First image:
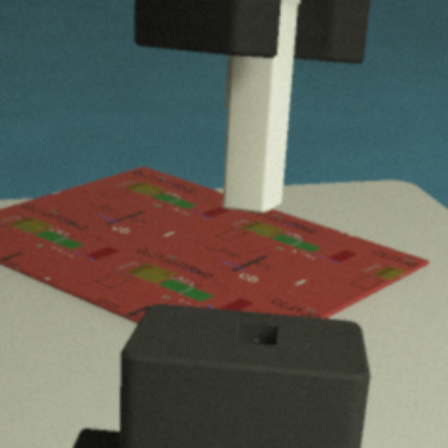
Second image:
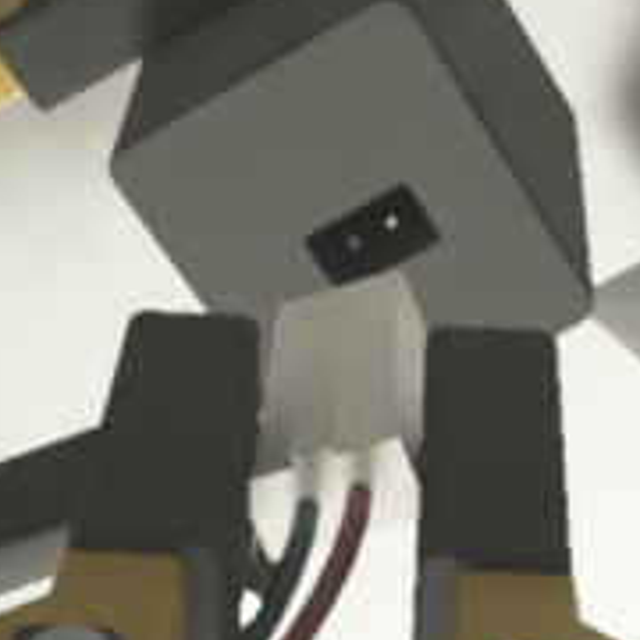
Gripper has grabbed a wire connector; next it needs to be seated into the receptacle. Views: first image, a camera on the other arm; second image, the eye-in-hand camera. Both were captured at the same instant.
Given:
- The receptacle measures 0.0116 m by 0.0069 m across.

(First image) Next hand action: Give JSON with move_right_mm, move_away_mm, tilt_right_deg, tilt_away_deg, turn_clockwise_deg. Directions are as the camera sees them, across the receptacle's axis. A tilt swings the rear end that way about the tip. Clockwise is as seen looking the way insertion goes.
{"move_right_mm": 2.1, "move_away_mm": -0.2, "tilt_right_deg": 0, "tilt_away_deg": 0, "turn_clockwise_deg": -12}
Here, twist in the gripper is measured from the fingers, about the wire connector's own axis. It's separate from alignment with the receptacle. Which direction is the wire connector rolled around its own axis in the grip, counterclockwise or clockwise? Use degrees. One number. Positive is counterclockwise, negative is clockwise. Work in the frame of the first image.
22
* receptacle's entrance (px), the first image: (256, 334)
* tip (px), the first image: (252, 206)
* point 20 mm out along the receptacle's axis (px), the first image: (265, 206)
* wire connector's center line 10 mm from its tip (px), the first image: (257, 136)
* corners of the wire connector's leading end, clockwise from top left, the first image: (221, 208), (241, 199), (282, 204), (264, 213)
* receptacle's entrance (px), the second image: (372, 239)
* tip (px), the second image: (351, 319)
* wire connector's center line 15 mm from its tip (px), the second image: (343, 404)
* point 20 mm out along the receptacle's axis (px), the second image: (363, 338)
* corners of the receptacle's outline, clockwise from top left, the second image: (300, 239), (405, 180), (444, 239), (339, 296)
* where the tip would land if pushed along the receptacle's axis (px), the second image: (361, 221)
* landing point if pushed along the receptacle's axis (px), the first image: (243, 332)
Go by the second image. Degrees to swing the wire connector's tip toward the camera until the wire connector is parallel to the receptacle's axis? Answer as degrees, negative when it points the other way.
0
